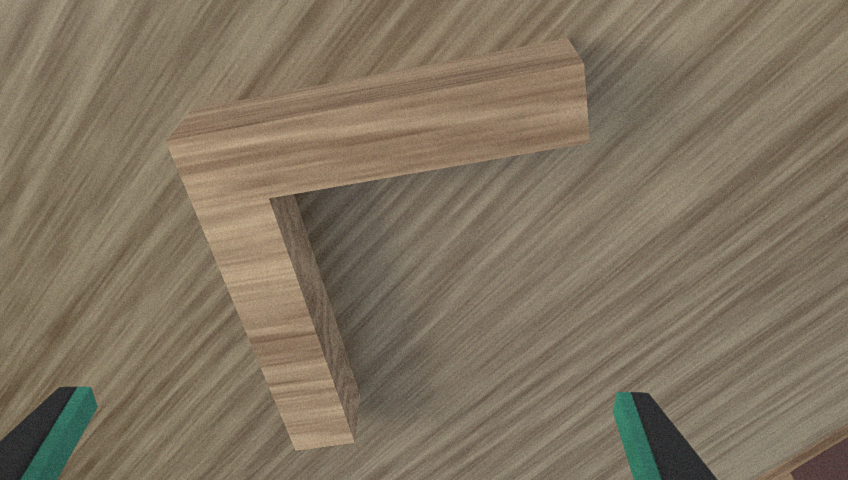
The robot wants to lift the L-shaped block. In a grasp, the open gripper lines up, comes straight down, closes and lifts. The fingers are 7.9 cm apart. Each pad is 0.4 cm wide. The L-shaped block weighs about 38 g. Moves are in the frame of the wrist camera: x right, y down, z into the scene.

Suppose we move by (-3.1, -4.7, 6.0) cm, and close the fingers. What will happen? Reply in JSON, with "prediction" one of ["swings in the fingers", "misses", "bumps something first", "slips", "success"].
{"prediction": "bumps something first"}

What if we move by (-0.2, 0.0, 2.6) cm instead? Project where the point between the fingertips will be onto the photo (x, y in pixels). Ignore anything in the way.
(360, 366)

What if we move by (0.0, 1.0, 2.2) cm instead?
(367, 424)

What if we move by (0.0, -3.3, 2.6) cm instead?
(368, 194)
